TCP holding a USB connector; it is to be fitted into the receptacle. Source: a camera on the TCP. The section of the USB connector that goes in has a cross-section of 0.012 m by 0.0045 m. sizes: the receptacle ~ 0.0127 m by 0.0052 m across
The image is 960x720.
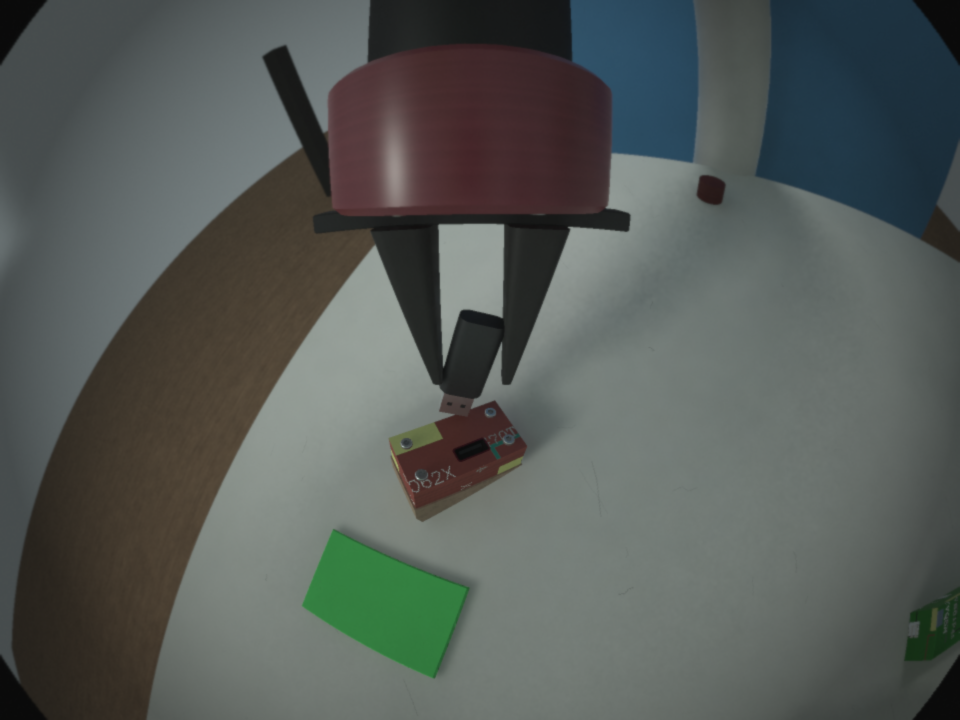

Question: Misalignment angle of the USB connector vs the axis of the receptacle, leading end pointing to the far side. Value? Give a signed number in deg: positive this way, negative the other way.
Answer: -6
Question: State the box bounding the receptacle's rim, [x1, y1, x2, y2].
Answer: [453, 438, 489, 461]
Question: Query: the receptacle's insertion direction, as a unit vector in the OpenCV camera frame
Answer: [-0.10, 0.71, 0.69]
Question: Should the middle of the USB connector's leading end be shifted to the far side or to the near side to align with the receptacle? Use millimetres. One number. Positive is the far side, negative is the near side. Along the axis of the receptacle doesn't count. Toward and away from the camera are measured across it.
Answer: -16.0
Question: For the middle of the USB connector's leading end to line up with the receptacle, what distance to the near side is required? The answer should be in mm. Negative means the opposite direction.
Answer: 16.0
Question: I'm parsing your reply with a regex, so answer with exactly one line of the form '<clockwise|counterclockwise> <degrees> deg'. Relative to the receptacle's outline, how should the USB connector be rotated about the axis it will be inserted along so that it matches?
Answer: counterclockwise 28 deg
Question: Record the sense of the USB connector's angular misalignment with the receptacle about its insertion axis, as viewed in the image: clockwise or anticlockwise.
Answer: clockwise
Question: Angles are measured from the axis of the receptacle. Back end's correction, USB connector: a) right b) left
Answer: b
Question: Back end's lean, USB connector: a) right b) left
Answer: a
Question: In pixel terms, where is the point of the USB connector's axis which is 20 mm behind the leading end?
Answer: (465, 374)
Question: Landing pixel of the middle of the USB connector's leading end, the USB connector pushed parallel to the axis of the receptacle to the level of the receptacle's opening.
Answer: (452, 413)
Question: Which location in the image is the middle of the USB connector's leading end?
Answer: (453, 410)
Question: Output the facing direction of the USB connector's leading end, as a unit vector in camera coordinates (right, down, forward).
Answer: [-0.27, 0.75, 0.60]
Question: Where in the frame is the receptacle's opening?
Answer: (471, 449)
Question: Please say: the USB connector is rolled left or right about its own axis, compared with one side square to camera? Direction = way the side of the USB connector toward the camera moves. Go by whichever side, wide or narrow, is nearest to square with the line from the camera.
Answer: right
